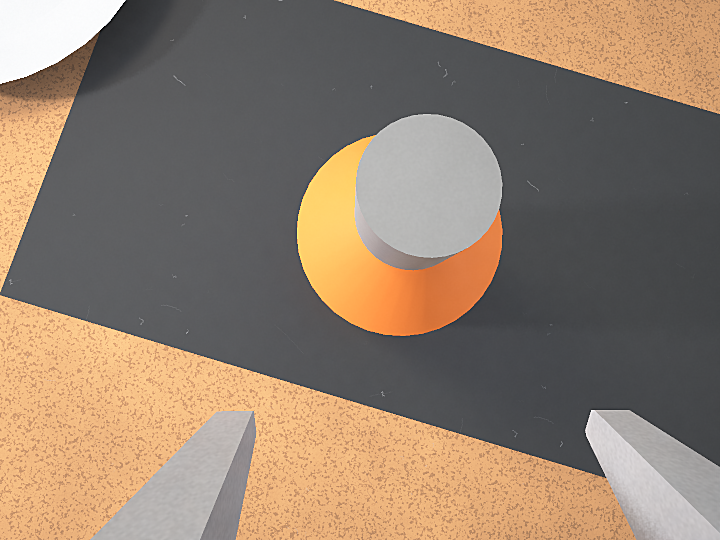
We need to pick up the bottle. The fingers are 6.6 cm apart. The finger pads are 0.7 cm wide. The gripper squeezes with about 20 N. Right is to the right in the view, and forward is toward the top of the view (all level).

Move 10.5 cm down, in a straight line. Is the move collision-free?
No
